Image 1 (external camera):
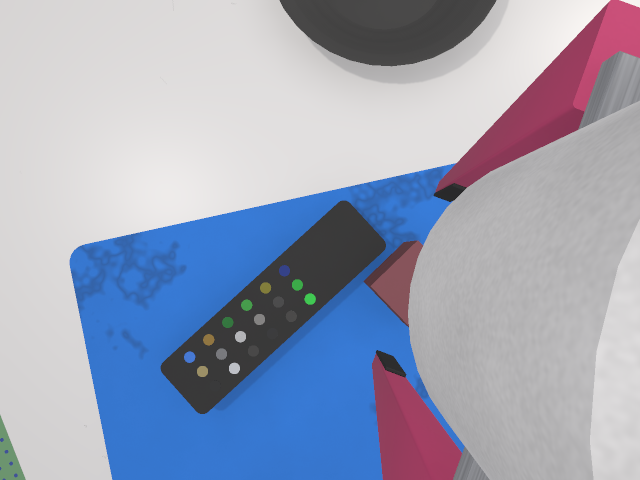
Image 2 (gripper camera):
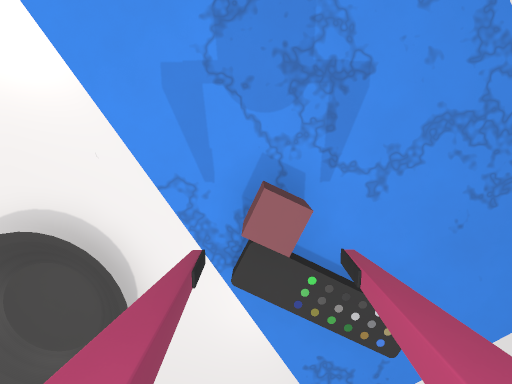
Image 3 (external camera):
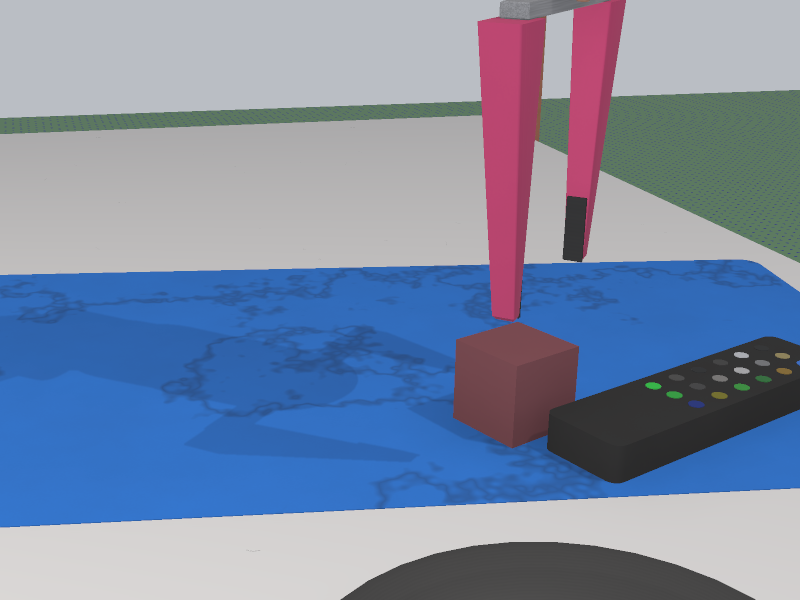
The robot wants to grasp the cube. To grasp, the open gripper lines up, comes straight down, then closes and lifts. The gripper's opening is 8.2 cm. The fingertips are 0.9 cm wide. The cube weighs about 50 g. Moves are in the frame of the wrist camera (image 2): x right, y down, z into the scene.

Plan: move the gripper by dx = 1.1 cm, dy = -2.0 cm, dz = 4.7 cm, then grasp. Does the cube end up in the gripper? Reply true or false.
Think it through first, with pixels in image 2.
Open fingertips: (230, 216) and (336, 215)
Their height above the table: 1.7 cm
Way in: clear.
The fingers overlap it by 2.1 cm from their tips.
Width at the pads: 4.4 cm
Once gripped, the pads press on it about 20° from head-on.
Weight: about 50 g
Center of mass: (275, 216), 0.1 cm horizontally from the middle of where it's gripped
The pads can hold that.
Answer: true

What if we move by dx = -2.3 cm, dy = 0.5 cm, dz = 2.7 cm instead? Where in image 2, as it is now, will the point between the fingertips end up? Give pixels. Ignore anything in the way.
(237, 253)

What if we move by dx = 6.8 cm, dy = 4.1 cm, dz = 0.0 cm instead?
(385, 322)

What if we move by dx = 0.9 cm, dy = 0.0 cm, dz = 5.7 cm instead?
(279, 239)

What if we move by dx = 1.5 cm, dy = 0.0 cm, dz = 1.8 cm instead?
(293, 249)

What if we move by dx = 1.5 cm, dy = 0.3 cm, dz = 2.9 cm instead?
(292, 251)

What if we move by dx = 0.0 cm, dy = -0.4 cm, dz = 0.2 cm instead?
(272, 248)

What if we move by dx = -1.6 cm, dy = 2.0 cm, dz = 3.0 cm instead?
(247, 274)

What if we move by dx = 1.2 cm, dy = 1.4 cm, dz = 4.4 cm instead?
(284, 260)
